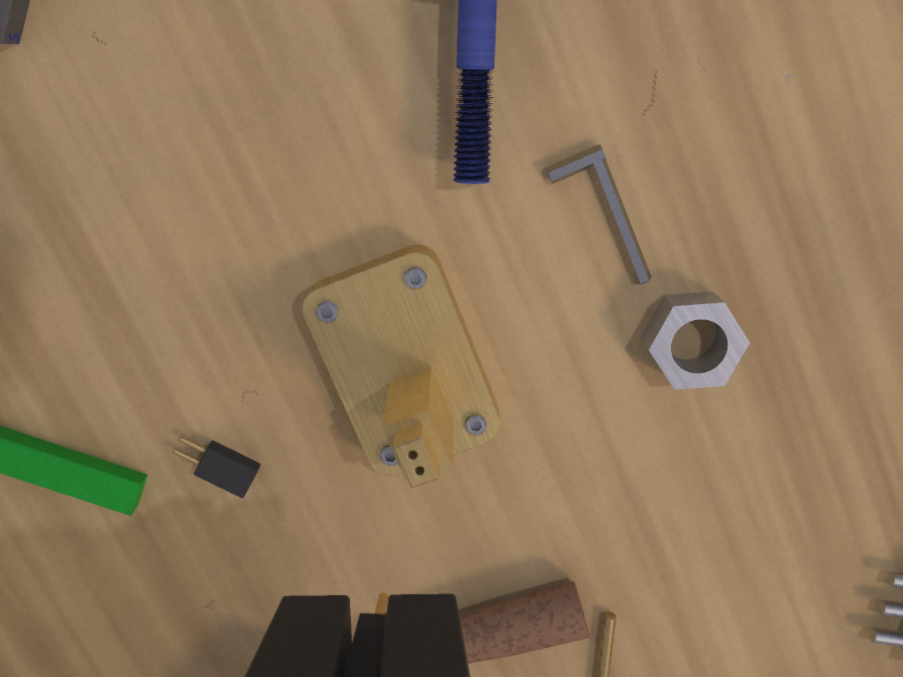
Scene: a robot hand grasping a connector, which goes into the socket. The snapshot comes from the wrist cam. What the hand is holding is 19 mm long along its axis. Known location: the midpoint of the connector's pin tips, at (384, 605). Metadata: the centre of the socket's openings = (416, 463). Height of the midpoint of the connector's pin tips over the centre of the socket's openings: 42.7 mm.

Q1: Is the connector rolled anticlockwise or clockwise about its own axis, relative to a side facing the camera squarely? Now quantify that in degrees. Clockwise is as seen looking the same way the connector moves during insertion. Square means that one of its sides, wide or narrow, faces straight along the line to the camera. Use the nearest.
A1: 13 degrees anticlockwise
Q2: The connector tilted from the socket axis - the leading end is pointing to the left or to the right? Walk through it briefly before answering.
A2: Leading end at (384, 605)
10 mm back along its center line: (373, 652)
If it were straight, that would be at (379, 645)
The difference has a component of 5.4 px to the left
At about 7.16 px/mm, that's 5.4 / 7.16 = 0.8 mm
Its rear end leans asin(0.8 / 10) = 5° that way, so its leading end points to the right
Answer: right
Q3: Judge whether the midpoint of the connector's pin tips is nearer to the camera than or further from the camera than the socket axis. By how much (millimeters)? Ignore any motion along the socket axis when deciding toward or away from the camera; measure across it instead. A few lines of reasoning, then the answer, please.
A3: Leading end at (384, 605), socket at (416, 463)
Gap along the axis ≈ 42.7 mm
Pushed straight in, it lands at (399, 482)
Its miss has a component of 20.4 px further from the camera
Scale that way ≈ 4.79 px/mm
Offset = 20.4 / 4.79 = 4.3 mm
Answer: 4.3 mm further
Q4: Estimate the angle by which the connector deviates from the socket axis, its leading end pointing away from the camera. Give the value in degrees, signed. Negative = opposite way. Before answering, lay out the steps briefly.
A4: Leading end at (384, 605)
10 mm back along its center line: (373, 652)
If it were straight, that would be at (379, 645)
The difference has a component of 8.3 px further from the camera
At about 6.19 px/mm, that's 8.3 / 6.19 = 1.3 mm
Its rear end leans asin(1.3 / 10) = 7° that way, so its leading end points nearer to the camera
Answer: -7
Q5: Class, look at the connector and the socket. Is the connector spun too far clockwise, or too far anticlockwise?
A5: clockwise
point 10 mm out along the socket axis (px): (414, 486)
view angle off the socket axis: 24 degrees
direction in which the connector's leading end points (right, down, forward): [0.09, -0.40, 0.91]
